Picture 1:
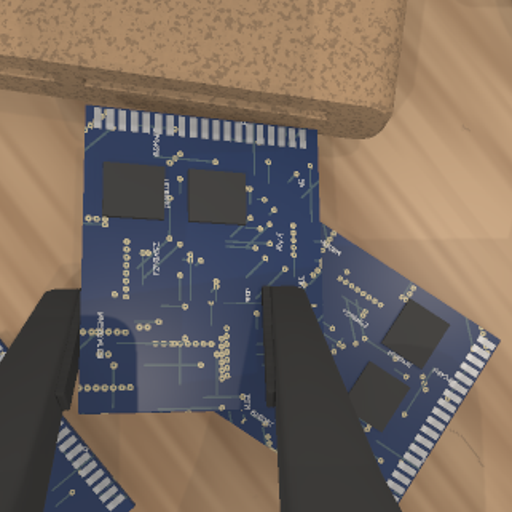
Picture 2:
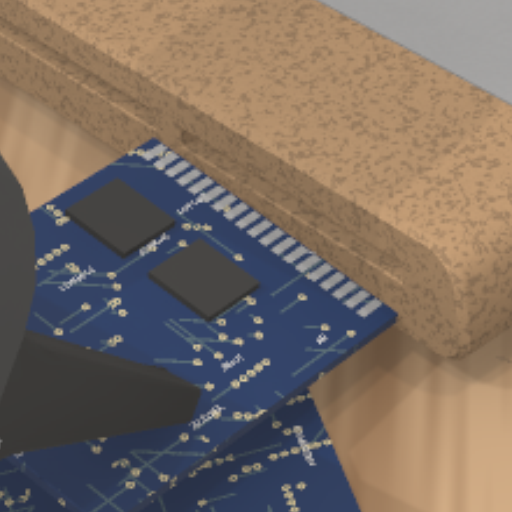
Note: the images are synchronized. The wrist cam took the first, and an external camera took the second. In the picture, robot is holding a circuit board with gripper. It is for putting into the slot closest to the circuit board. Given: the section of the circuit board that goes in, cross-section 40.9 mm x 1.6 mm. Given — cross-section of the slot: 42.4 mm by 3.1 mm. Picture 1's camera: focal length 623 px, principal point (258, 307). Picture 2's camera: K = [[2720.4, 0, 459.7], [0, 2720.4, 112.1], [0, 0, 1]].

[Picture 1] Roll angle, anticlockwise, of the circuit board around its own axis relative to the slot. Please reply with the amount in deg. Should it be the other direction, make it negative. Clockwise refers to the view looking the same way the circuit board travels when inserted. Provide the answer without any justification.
-15
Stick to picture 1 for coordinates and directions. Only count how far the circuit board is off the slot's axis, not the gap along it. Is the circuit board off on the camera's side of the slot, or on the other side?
the other side
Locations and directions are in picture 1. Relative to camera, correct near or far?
Near
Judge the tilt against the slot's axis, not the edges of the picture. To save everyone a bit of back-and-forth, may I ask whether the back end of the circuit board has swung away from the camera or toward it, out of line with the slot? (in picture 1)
Toward
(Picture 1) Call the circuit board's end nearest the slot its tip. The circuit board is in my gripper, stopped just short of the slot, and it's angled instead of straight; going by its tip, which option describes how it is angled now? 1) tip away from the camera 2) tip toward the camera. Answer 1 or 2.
1
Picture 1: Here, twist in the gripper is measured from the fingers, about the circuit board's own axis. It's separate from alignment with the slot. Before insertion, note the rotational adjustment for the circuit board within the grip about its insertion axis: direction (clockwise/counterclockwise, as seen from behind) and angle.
Counterclockwise, 14°
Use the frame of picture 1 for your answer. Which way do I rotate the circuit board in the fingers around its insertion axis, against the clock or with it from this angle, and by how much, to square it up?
Against the clock, 14°
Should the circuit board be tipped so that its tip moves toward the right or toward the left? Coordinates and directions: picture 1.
Its tip should move toward the right.
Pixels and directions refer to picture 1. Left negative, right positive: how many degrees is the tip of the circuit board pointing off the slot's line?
-8°
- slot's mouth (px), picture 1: (205, 99)
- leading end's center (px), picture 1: (206, 119)
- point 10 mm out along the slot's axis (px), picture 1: (196, 156)
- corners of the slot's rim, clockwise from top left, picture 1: (80, 78), (328, 113), (325, 119), (85, 85)
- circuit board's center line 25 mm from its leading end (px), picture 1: (207, 259)
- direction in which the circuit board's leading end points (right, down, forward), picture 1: [-0.02, -0.99, 0.14]
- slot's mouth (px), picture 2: (285, 201)
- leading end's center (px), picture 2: (273, 227)
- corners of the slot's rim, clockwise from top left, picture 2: (178, 126), (398, 262), (400, 282), (181, 146)
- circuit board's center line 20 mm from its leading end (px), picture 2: (161, 301)
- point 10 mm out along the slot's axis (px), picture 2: (223, 239)
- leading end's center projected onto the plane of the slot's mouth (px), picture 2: (289, 217)
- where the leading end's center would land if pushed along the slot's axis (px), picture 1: (208, 104)
